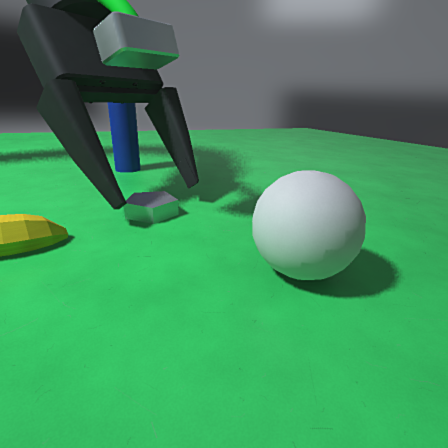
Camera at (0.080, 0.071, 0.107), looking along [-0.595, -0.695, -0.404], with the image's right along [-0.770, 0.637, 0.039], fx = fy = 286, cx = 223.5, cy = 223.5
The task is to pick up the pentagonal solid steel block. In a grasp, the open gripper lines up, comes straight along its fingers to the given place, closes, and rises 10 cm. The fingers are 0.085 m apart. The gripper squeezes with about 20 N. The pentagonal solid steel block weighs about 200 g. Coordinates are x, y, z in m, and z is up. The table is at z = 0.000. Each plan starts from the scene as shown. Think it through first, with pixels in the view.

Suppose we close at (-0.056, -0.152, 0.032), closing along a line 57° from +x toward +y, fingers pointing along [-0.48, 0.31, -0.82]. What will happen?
Open fingertips: (181, 173) and (180, 199)
Their height above the table: 0.032 m
Way in: clear.
Between the pads: nothing. They close 0.020 m to the side of it.
Answer: The fingers miss it, and close on air.

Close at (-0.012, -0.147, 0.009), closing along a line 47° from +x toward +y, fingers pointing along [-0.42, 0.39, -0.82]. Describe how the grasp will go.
Open fingertips: (121, 241) and (154, 202)
Their height above the table: 0.009 m
Way in: a finger hits the pentagonal solid steel block at (139, 195).
Answer: A finger hits the pentagonal solid steel block on the way in.
